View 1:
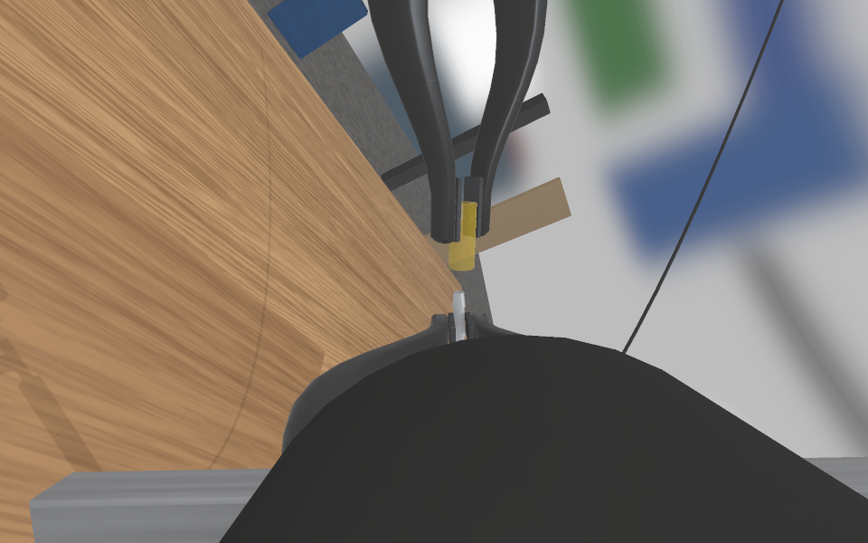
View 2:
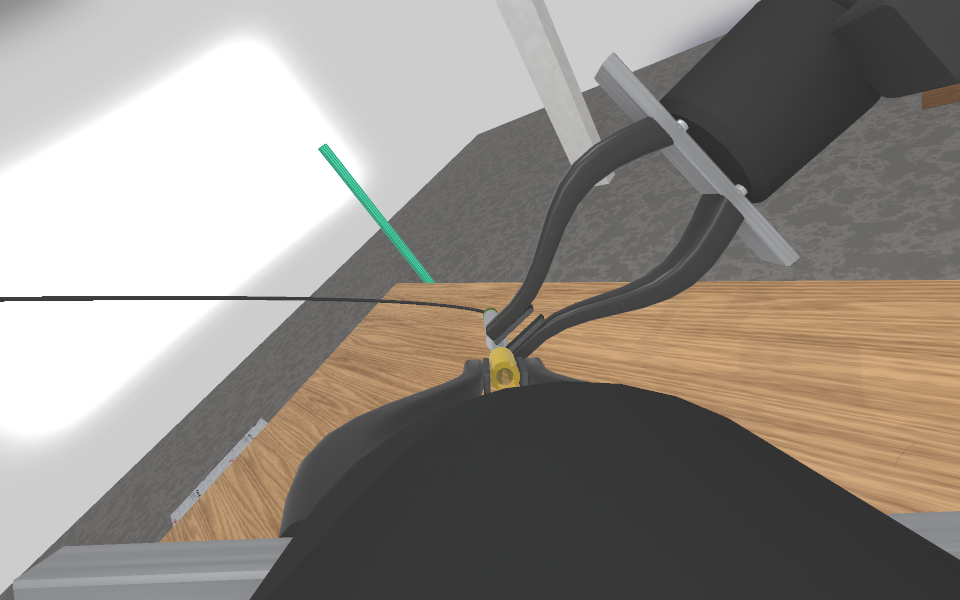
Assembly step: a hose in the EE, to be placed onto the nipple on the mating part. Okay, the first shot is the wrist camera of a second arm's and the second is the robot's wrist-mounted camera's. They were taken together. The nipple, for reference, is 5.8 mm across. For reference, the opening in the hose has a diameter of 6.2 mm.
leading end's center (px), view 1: [461, 267]
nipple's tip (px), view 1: [458, 292]
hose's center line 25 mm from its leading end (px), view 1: [463, 206]
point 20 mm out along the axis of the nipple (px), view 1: [458, 245]
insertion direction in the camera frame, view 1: [0.03, 0.96, 0.26]
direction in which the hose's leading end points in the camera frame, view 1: [-0.02, 0.96, 0.28]
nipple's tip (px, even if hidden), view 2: [500, 355]
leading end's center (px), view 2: [501, 359]
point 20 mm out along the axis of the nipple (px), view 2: [503, 368]
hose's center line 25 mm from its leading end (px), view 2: [504, 375]
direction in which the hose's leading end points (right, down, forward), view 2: [-0.01, -0.07, 1.00]
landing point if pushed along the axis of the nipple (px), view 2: [499, 352]
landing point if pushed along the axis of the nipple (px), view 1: [461, 292]

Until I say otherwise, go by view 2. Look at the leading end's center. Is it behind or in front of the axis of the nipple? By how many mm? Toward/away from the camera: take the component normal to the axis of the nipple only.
in front, 1 mm

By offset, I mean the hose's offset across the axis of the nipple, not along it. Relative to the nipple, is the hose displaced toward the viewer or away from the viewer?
Toward the viewer

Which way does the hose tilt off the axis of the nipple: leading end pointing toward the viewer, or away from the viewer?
away

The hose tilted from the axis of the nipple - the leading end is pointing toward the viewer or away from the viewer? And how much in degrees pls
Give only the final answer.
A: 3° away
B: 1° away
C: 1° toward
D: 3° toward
A

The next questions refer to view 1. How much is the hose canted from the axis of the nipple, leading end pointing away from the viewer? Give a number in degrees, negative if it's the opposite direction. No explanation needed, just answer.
+1

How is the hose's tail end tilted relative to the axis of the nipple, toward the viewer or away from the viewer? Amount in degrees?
toward, 1°
